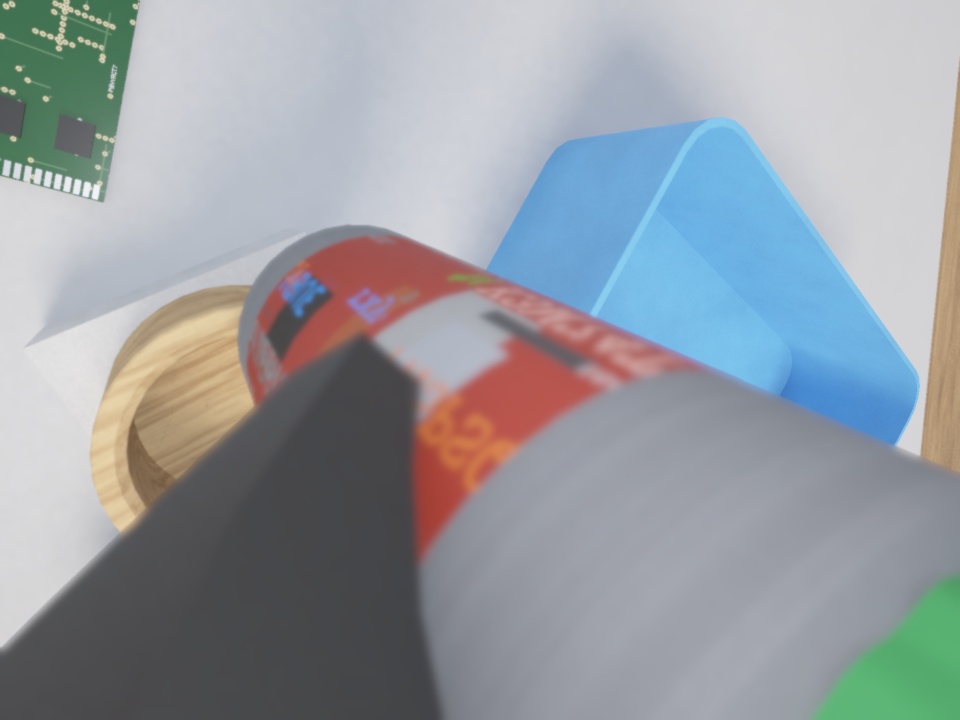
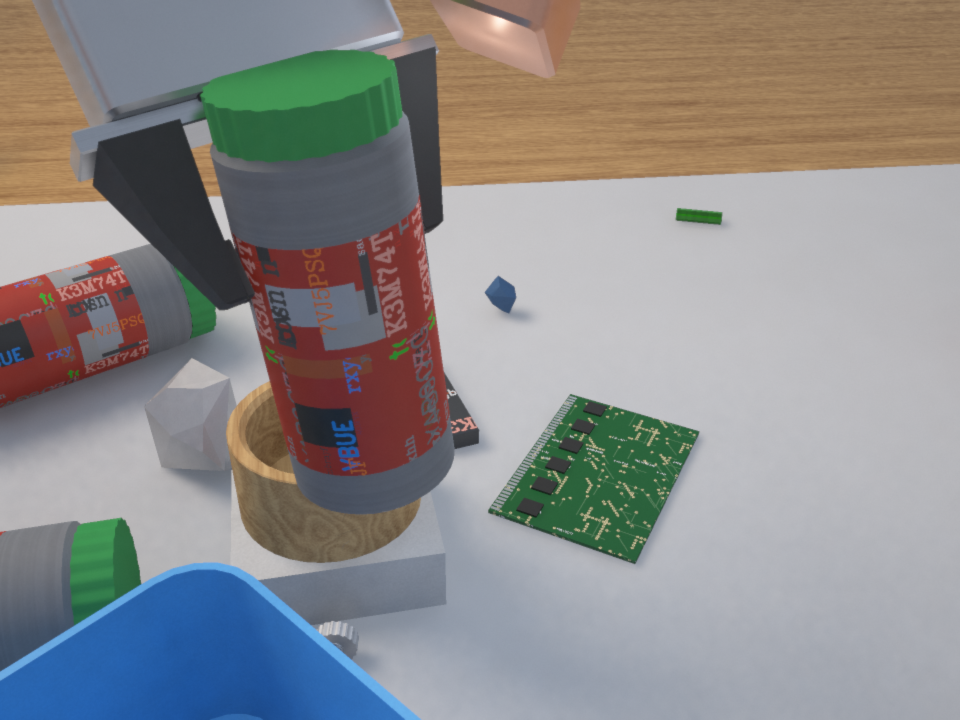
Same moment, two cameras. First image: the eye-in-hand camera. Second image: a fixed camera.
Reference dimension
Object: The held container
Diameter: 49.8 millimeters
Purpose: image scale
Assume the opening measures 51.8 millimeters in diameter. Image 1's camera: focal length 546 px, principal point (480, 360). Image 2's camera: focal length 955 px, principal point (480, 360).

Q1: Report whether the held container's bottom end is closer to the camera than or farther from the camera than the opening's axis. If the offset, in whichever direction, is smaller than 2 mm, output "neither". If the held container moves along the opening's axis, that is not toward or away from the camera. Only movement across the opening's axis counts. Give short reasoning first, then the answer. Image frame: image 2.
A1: Image 2: leading end at (375, 464), opening at (323, 420)
Image 1: leading end at (355, 334), opening at (262, 446)
Let g be the gap along the axis, d the offset away from image 2's camera, and s the offset to the right in image 2
s ≈ 15.5 mm
In image 2 it looks -15.5 mm out along the axis: 0.79 g + 0.61 d - 0.02 s = -15.5
In image 1 it looks 26.6 mm across the axis (right is positive): -0.99 d - 0.1 s = 26.6
Solving: g = 2.7 mm, d = -28.4 mm
Final answer: closer

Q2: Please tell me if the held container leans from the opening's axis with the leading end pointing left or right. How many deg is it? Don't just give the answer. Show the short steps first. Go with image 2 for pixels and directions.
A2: Leading end at (375, 464)
50 mm back along its center line: (348, 327)
If it were straight, that would be at (366, 328)
The difference has a component of 17.2 px left
At about 3.56 px/mm, that's 17.2 / 3.56 = 4.8 mm
Its rear end leans asin(4.8 / 50) = 6° that way, so its leading end points right
Final answer: right, 6°

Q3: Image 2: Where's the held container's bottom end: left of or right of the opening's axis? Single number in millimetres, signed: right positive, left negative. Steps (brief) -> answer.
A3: Leading end at (375, 464), opening at (323, 420)
Gap along the axis ≈ 2.5 mm
Pushed straight in, it lands at (376, 470)
Its miss has a component of 48.2 px right
Scale that way ≈ 3.12 px/mm
Offset = 48.2 / 3.12 = 15.4 mm
Final answer: 15.4

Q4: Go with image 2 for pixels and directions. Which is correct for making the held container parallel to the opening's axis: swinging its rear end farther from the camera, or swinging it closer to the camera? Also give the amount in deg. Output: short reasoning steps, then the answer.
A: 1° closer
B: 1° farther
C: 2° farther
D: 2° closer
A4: If it were straight, the held container would be seen about 50° from end-on
It's seen about 52° from end-on
Its rear end leans 52 - 50 = 2° farther from the camera, so its leading end points closer to the camera
Final answer: D
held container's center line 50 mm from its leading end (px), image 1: (451, 433)
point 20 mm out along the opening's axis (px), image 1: (278, 485)
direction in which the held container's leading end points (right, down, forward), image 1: [-0.48, -0.34, 0.81]
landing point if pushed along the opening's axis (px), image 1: (351, 332)
